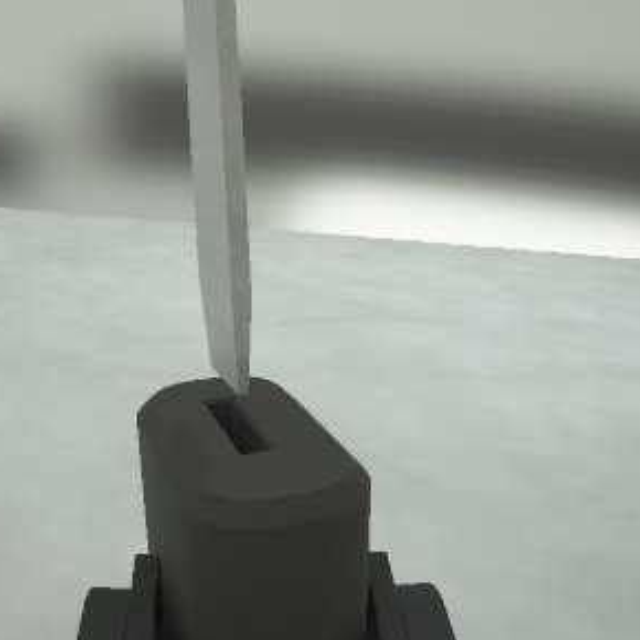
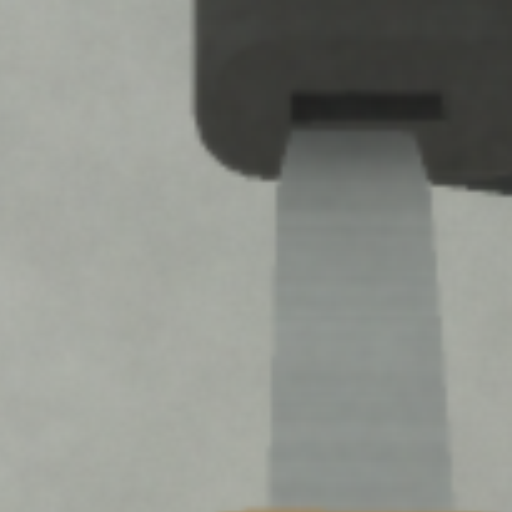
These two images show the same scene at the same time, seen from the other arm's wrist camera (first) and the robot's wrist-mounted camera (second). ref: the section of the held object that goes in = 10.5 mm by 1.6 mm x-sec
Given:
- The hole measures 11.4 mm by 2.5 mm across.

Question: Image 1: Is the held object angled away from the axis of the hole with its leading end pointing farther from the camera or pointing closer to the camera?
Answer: closer

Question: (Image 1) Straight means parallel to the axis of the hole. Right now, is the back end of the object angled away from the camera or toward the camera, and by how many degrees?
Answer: Away from the camera, 3 degrees

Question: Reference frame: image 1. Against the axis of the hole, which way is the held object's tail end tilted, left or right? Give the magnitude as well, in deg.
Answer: 1° left

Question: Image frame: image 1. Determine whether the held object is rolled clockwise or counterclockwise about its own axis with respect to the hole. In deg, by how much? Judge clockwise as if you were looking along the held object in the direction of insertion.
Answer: 0°

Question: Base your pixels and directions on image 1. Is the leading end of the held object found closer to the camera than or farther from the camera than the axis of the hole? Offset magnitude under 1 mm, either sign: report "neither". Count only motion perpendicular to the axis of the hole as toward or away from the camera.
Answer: farther

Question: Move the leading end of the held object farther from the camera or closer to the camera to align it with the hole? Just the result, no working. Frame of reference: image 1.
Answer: closer
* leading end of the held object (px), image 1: (228, 379)
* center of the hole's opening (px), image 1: (236, 423)
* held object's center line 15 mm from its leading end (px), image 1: (218, 201)
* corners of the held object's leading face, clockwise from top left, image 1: (211, 366), (219, 365), (248, 393), (238, 395)
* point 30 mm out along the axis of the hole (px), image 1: (220, 57)
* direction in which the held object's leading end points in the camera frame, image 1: [0.06, 0.99, 0.13]
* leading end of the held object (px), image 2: (352, 135)
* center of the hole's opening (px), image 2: (370, 109)
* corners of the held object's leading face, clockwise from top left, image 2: (291, 129), (412, 132), (412, 141), (291, 139)
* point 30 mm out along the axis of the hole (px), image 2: (408, 369)
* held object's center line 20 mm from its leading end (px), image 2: (356, 304)
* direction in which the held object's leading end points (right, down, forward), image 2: [0.00, -0.74, 0.67]
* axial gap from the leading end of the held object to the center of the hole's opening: 3.4 mm
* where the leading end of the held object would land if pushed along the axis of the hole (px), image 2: (348, 110)
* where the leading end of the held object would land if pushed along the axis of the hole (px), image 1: (230, 416)

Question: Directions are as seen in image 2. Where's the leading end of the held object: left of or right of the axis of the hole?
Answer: left

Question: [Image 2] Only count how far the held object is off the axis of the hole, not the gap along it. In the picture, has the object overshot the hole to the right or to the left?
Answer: It has overshot to the left.
